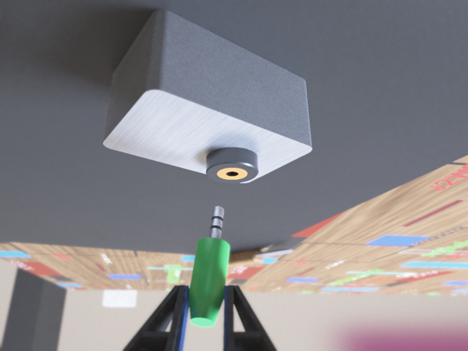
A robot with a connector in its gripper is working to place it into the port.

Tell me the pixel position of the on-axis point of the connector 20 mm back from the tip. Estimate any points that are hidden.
(210, 264)

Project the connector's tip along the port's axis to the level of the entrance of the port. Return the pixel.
(219, 177)

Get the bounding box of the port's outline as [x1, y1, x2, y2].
[225, 171, 238, 176]

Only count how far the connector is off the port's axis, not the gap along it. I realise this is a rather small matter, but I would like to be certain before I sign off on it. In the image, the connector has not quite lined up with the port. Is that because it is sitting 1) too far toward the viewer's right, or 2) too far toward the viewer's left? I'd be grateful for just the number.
2

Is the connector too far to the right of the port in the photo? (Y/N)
N

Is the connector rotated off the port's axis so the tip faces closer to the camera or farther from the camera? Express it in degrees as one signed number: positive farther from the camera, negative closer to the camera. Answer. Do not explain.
17.1

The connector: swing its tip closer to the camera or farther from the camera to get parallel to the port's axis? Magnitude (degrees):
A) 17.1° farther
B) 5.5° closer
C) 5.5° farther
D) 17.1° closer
D

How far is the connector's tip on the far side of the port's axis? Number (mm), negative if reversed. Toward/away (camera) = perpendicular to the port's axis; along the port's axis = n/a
3

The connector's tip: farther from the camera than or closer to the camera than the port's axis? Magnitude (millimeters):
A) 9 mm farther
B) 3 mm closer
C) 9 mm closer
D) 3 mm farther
D

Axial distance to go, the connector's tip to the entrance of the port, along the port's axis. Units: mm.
11 mm

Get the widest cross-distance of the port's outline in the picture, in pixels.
13

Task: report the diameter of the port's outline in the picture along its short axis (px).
5

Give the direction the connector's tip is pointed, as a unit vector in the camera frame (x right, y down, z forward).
[0.10, -0.77, 0.64]

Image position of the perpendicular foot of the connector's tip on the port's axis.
(232, 205)

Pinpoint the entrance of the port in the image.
(232, 173)

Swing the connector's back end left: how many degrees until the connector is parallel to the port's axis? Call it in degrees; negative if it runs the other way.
-6.0

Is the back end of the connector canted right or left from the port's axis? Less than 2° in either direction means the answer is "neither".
left

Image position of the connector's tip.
(218, 208)
